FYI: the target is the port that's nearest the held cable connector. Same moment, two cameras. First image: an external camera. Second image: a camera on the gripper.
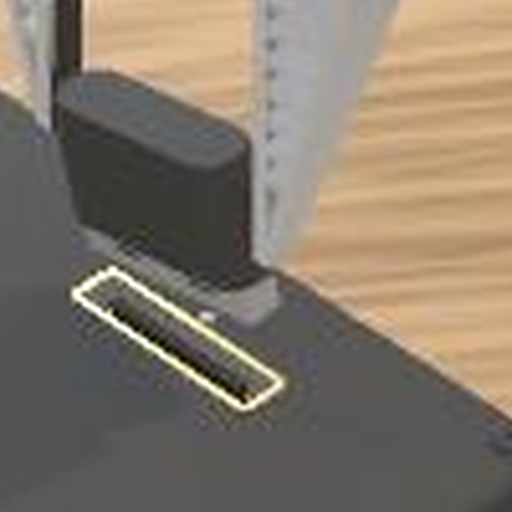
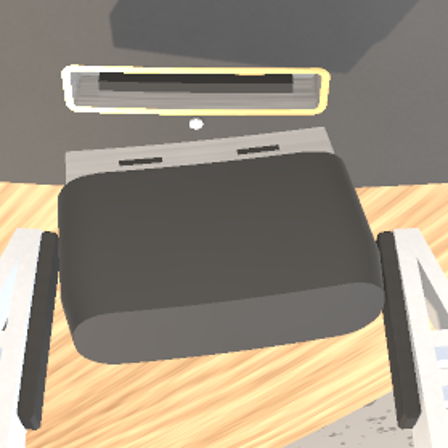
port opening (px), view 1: (177, 338)
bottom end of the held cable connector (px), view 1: (183, 275)
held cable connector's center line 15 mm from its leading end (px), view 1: (166, 193)
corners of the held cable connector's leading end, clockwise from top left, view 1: (87, 247), (117, 226), (281, 305), (250, 327)
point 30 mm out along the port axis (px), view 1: (174, 180)
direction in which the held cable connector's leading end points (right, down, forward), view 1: [0.14, 0.72, 0.68]
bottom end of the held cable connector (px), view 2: (197, 156)
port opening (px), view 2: (195, 91)
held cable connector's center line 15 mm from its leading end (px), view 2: (213, 239)
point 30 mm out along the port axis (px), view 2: (191, 264)
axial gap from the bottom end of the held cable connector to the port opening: 10.9 mm
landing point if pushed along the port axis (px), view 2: (198, 100)
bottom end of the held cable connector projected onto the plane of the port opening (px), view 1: (183, 331)
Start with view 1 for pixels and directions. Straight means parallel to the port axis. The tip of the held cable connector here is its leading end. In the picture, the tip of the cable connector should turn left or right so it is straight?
left
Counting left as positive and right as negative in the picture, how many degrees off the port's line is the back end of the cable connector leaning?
8.6°
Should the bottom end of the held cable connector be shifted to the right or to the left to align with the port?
left
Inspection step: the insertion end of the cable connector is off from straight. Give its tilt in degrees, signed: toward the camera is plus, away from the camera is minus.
3.5°
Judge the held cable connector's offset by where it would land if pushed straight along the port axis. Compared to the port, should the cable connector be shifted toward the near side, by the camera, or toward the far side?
Toward the near side, 1.5 mm.
